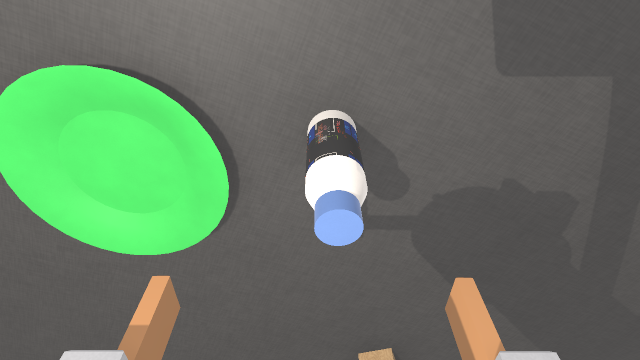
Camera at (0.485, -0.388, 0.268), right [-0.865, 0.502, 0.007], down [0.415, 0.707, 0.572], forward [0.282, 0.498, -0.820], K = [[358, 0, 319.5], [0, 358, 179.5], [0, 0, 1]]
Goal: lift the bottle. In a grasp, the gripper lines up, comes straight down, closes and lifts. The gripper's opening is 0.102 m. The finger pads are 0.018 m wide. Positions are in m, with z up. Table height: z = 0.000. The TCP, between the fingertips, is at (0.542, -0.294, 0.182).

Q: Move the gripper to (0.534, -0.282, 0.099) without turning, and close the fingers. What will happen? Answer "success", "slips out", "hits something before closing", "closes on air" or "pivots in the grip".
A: slips out

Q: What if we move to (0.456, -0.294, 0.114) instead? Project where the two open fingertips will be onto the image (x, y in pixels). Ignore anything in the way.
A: (364, 106) and (584, 109)

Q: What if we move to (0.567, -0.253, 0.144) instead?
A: (217, 288) and (407, 289)
